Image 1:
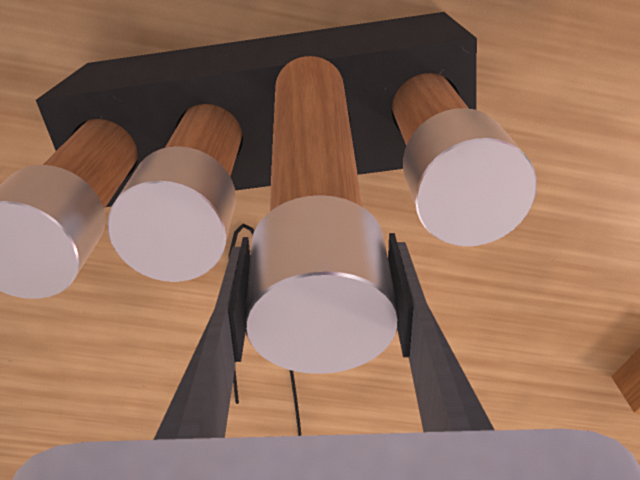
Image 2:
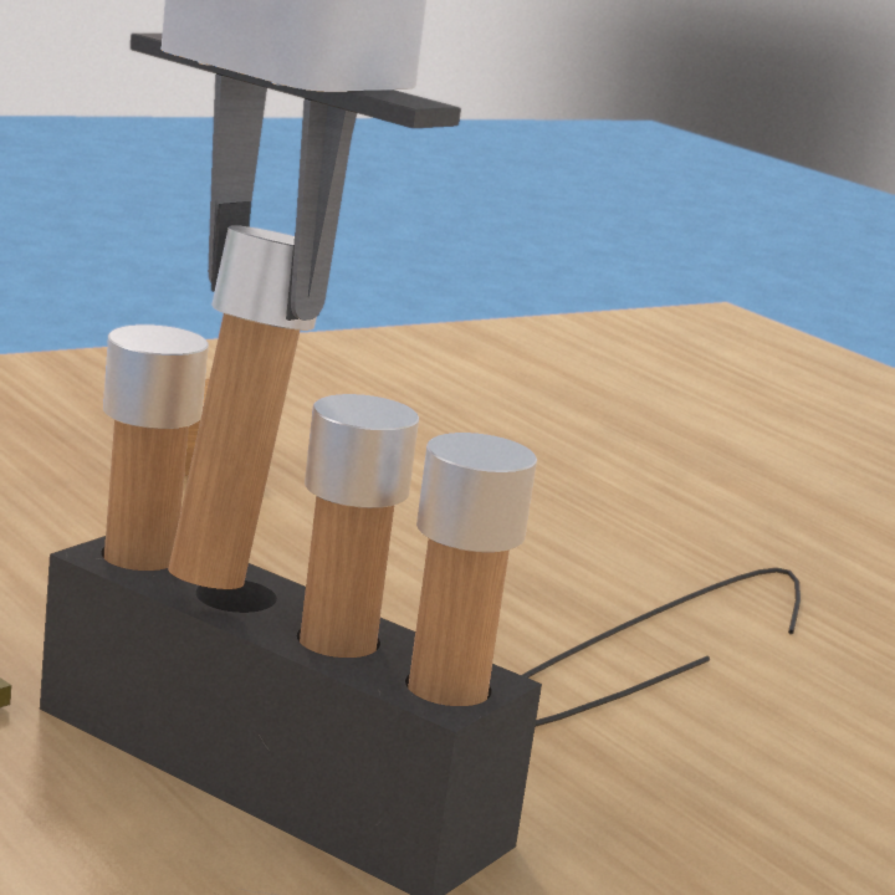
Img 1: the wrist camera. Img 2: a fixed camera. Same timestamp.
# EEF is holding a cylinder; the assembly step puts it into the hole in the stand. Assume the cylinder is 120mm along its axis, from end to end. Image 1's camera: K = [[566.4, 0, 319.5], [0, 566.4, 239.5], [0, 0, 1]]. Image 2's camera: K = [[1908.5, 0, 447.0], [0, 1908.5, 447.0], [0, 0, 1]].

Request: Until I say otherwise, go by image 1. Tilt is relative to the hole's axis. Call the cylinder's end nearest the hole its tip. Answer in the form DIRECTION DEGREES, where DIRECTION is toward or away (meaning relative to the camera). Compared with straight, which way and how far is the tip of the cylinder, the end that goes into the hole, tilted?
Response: toward 10
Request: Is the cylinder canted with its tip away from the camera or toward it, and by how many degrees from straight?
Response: Tip toward the camera, 10°
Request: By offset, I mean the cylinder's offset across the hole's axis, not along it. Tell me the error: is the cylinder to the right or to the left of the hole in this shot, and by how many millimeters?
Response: To the left, 2.5 millimeters
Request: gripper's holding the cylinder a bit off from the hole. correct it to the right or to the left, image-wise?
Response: to the right
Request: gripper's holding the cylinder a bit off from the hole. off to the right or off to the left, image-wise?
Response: to the left
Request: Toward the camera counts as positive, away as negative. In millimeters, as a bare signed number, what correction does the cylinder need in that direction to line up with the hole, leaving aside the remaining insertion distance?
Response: -17.8
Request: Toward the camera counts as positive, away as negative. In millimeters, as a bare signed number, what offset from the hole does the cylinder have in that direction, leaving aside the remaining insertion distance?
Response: 17.8
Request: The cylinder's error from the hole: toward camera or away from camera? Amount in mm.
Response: Toward camera, 17.8 mm.
